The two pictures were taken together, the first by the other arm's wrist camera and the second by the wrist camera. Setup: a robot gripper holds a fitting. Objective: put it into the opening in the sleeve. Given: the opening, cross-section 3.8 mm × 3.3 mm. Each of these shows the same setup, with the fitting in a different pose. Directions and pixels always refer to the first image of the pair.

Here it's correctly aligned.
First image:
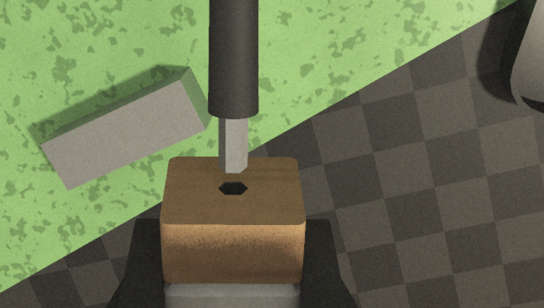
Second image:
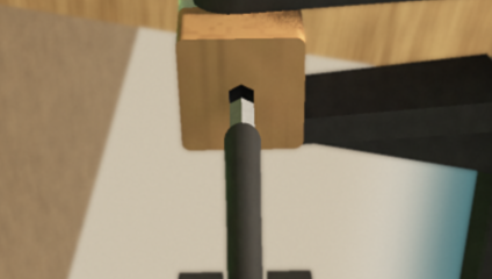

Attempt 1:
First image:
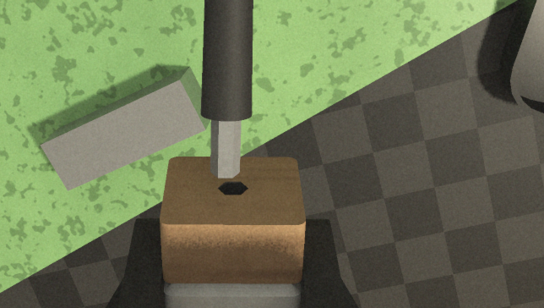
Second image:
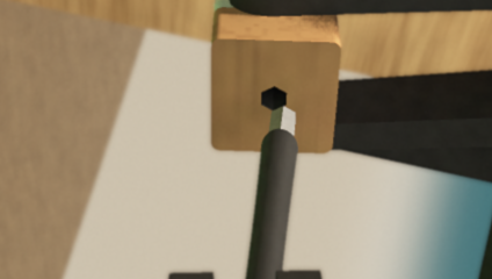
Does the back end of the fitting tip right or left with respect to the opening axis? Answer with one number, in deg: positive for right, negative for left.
1
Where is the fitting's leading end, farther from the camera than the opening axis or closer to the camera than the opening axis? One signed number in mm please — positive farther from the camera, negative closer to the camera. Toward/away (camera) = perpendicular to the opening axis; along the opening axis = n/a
-1
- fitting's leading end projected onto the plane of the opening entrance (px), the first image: [225, 193]
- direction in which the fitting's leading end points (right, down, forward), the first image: [-0.03, 0.89, 0.46]

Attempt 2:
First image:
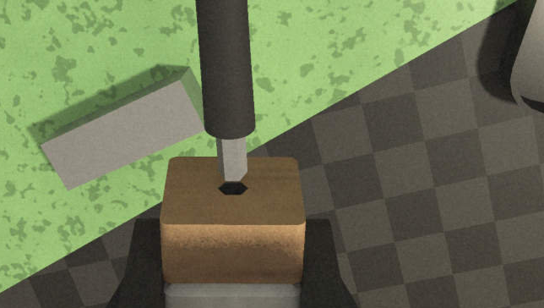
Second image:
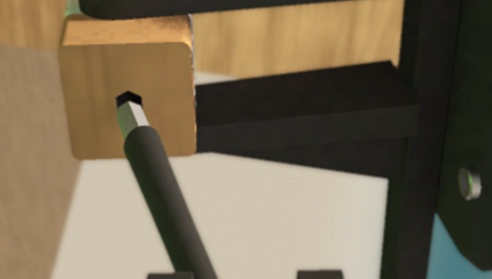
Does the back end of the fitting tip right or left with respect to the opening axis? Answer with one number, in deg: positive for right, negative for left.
-3
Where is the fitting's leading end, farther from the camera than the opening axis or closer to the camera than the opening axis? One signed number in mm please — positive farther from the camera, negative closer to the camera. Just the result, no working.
0
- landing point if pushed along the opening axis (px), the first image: [233, 188]
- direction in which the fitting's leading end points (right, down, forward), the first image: [0.04, 0.68, 0.73]

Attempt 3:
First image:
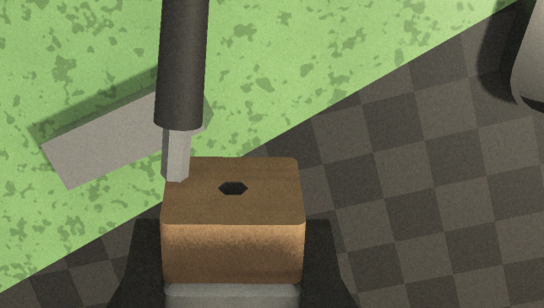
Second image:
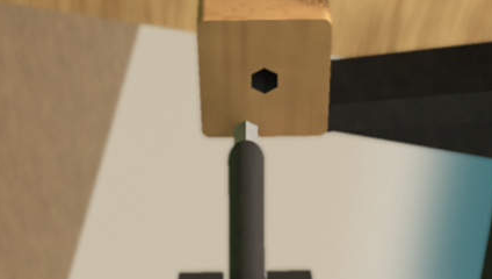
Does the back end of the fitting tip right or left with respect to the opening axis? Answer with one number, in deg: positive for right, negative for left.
5
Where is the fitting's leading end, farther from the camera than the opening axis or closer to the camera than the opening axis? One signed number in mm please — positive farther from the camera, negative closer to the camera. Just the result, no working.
3
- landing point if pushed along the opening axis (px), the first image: [174, 178]
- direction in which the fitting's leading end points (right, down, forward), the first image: [-0.10, 0.85, 0.52]

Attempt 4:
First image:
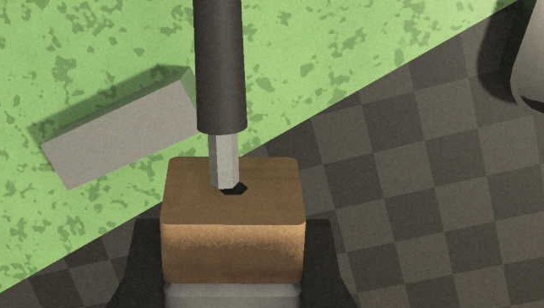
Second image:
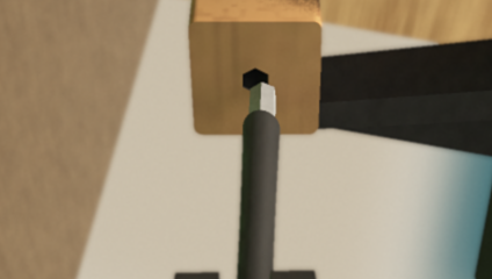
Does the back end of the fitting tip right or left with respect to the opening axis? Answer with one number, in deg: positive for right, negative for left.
-2
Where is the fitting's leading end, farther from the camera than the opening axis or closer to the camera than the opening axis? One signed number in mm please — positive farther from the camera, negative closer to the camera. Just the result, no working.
-1
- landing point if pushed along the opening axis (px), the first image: [224, 192]
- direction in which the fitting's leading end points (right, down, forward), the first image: [0.03, 0.86, 0.50]
